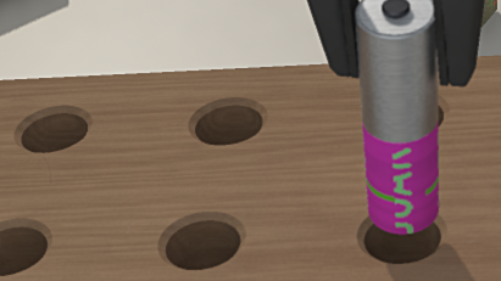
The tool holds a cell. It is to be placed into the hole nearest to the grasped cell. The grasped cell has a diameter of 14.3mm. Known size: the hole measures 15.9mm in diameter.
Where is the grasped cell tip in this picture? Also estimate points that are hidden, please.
(403, 209)
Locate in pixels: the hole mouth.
(401, 233)
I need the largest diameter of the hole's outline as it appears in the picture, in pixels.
78
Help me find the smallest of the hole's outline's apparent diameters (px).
50
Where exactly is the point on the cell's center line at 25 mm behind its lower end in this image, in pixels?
(400, 117)
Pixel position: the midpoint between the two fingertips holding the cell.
(402, 75)
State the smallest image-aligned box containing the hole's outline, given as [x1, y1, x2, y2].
[363, 208, 440, 259]
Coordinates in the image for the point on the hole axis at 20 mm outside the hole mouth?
(394, 155)
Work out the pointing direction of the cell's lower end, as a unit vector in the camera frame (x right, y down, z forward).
[0.06, 0.67, 0.74]
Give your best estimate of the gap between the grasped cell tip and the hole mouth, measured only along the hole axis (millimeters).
7
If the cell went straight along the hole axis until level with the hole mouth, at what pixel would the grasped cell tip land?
(405, 234)
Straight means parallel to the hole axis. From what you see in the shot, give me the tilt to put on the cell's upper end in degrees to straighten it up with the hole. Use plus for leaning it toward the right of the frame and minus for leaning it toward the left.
-2°
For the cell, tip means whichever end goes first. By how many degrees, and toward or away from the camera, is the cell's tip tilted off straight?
7 degrees, away from the camera.
